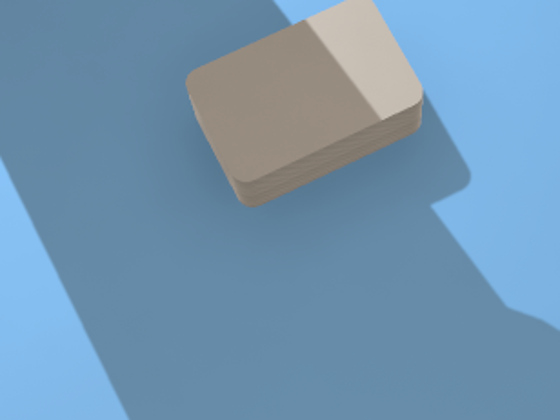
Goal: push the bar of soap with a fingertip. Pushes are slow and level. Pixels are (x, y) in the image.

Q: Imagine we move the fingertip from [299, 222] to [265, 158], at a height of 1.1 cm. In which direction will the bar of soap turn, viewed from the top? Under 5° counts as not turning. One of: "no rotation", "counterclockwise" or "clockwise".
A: clockwise
